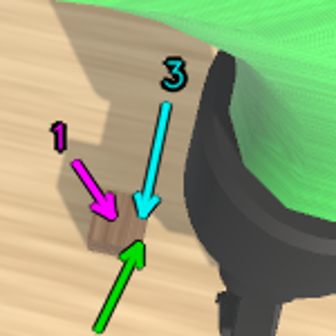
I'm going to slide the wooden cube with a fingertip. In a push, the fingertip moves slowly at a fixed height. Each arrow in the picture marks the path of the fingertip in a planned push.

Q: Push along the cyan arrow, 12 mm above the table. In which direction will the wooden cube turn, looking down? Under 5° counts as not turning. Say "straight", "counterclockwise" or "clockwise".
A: clockwise
